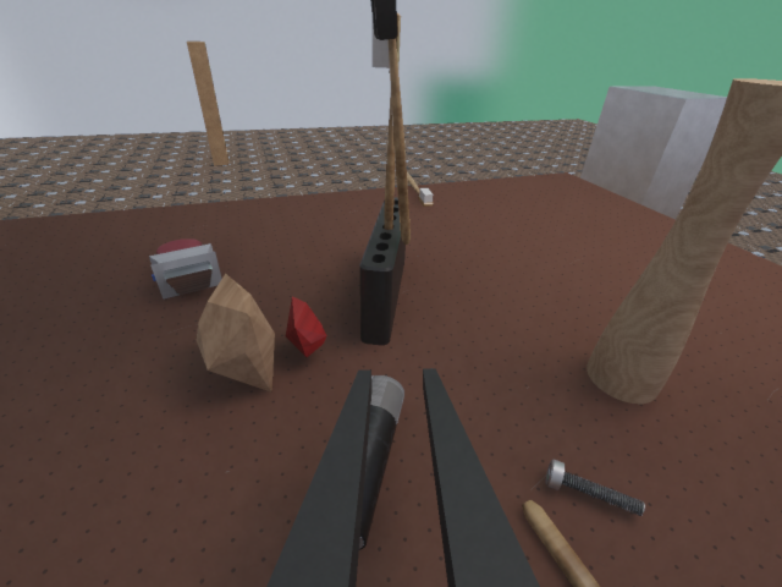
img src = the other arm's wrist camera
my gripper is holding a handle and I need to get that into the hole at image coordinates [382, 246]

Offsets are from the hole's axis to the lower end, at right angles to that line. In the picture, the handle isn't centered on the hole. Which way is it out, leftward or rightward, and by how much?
Rightward, 14.2 mm

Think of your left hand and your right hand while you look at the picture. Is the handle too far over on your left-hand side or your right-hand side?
It's too far over on the right-hand side.

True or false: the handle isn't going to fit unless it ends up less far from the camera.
True

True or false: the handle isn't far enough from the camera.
False

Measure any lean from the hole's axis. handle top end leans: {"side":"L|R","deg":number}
{"side":"L","deg":7.0}

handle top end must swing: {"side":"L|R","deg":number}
{"side":"R","deg":7.0}
